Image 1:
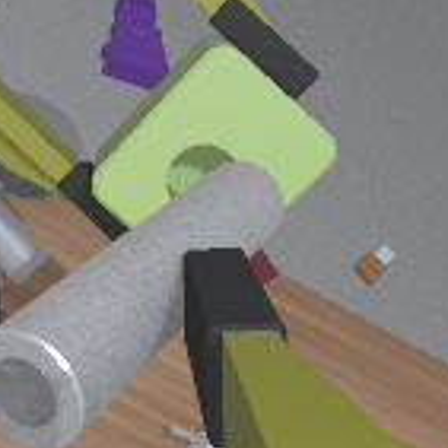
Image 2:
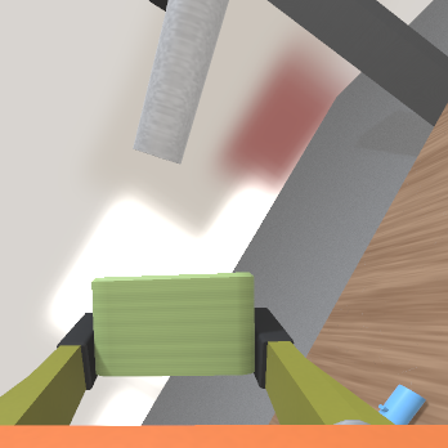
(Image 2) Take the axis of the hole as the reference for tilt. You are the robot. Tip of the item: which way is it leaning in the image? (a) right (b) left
b

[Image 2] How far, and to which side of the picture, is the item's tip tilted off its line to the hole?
19° to the left

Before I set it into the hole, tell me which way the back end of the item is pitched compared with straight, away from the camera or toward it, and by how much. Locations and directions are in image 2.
Toward the camera by 18°

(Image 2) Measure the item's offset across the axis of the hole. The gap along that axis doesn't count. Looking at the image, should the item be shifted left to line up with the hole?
No

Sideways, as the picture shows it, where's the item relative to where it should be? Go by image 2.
Too far left

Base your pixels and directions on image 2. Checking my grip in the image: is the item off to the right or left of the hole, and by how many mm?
Left, 5.9 mm
